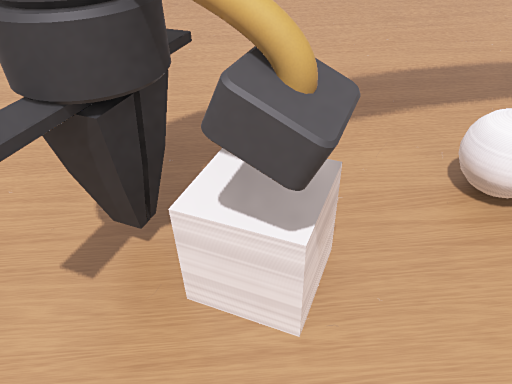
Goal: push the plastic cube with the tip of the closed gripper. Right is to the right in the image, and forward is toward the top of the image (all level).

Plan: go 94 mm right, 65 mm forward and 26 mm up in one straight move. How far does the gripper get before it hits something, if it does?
All the way
